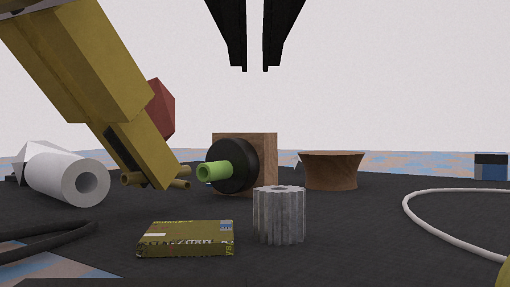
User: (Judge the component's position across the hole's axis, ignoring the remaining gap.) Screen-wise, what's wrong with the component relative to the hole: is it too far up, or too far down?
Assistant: It's too far up on the screen.

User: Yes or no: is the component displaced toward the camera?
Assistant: No
